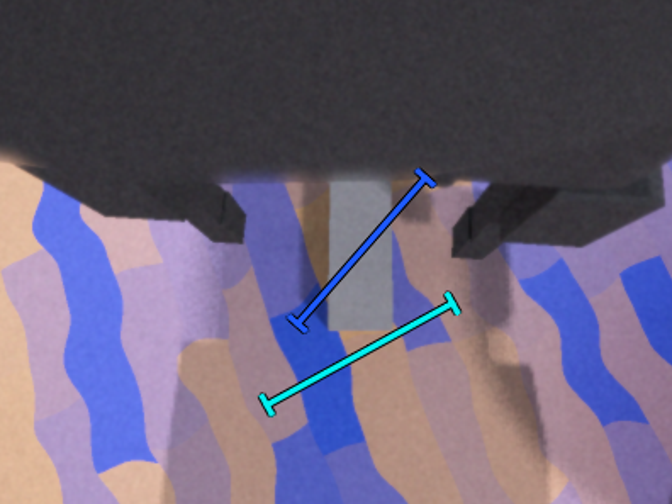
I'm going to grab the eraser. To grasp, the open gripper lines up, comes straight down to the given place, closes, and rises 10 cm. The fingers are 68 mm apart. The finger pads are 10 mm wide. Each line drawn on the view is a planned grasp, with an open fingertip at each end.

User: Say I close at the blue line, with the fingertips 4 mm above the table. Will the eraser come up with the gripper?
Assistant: Yes
